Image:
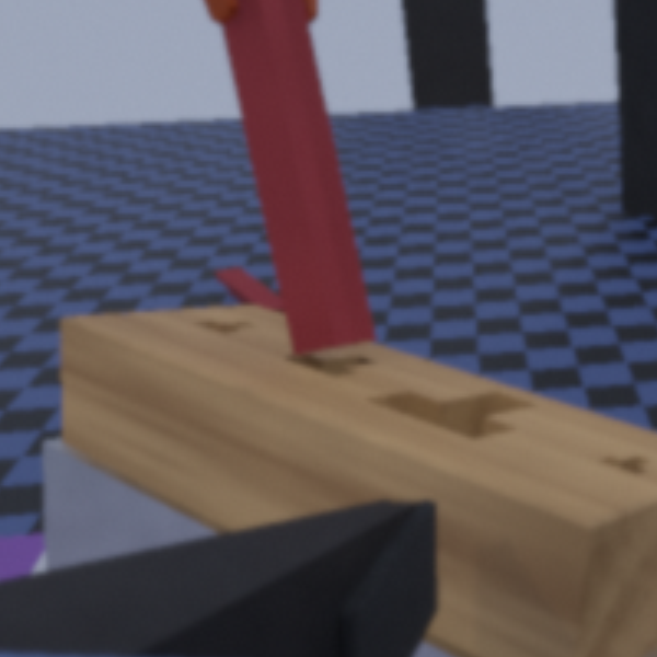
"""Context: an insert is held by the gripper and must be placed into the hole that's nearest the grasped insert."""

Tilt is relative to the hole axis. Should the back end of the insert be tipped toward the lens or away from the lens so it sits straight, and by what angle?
Toward the lens, 13°

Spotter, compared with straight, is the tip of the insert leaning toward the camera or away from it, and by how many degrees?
Toward the camera, 13°

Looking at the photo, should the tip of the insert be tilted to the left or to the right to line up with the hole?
To the left.

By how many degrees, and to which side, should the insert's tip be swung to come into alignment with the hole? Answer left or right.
15 degrees, left
